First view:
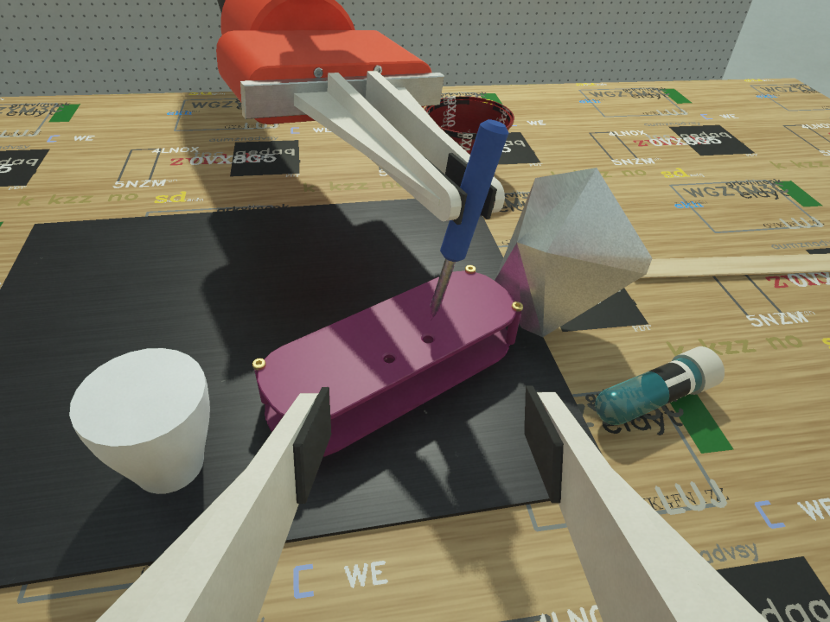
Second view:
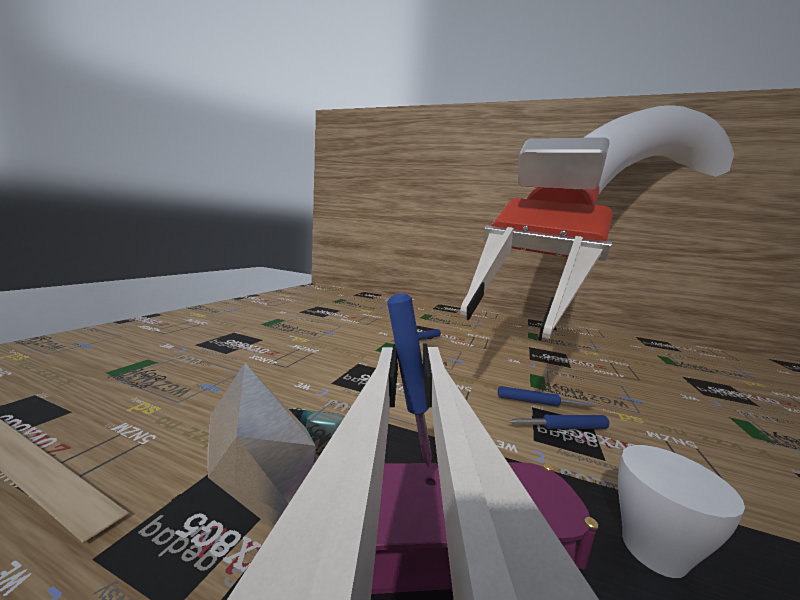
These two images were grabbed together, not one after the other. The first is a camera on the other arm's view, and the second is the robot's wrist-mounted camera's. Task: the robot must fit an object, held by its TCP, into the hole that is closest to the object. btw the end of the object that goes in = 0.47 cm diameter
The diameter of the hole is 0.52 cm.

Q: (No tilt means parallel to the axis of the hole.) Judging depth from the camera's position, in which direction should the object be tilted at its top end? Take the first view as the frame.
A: Toward the camera's position

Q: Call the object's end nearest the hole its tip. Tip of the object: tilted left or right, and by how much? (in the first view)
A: Left by 12°

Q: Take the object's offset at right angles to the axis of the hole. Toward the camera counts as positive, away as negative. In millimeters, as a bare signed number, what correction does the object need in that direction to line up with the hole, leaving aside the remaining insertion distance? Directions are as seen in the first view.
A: 3

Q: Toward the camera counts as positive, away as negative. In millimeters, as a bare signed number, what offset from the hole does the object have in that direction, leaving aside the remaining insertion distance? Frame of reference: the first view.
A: -3

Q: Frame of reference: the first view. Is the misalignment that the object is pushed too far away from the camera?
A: Yes
